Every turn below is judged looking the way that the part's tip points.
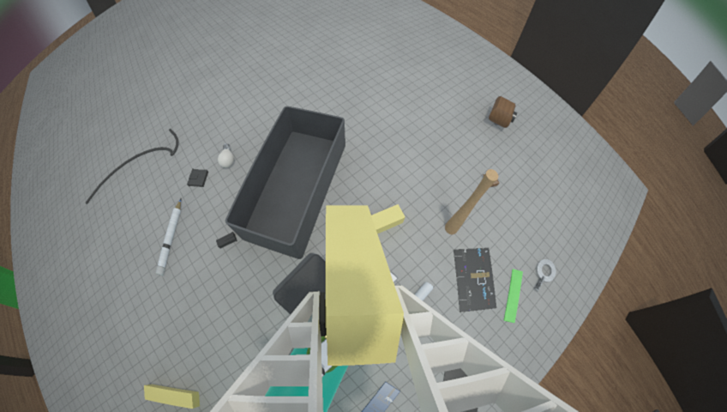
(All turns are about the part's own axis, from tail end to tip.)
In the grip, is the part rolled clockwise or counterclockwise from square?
Clockwise

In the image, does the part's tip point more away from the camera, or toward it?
Away
